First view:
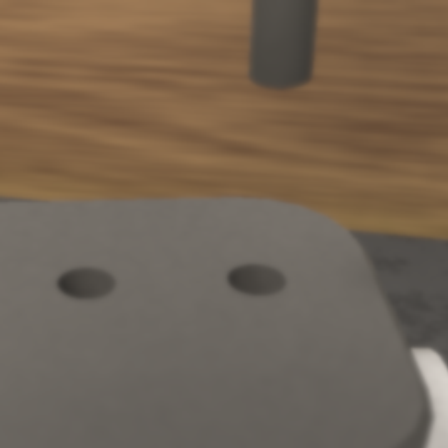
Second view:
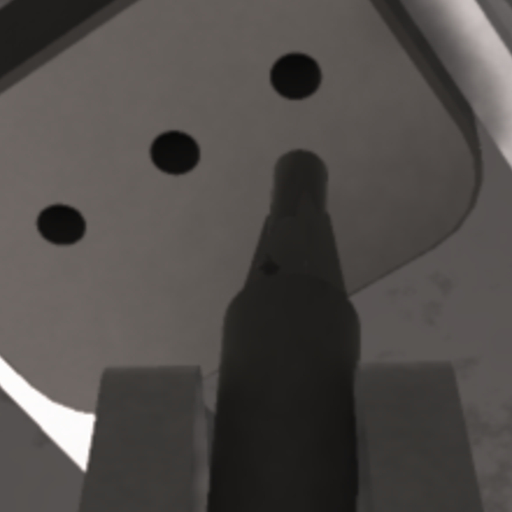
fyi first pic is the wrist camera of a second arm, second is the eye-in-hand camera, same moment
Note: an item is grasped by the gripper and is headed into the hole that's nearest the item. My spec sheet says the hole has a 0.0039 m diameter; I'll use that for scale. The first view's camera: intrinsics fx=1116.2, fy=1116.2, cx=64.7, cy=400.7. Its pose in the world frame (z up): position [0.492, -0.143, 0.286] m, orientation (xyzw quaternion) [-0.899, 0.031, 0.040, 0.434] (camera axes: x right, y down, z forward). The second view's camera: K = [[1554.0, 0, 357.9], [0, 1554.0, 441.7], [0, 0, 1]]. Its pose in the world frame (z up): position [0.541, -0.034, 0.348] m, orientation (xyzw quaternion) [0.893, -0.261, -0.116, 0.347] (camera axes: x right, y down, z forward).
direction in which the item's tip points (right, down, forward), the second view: [0.00, -0.64, 0.77]
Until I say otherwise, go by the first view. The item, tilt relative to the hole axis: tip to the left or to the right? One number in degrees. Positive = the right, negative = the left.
3
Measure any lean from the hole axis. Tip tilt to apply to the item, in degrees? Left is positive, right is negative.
+3°
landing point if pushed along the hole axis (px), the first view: (257, 279)
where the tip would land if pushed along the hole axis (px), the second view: (296, 76)
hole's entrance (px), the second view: (295, 76)
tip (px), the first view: (280, 77)
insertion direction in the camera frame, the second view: [-0.05, -0.65, 0.76]
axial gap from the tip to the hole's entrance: 14.0 mm
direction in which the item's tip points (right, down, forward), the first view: [0.05, 0.80, 0.60]
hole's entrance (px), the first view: (256, 279)
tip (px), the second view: (300, 172)
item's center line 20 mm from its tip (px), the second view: (290, 347)
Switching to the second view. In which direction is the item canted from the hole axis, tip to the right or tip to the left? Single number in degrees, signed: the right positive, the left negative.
3
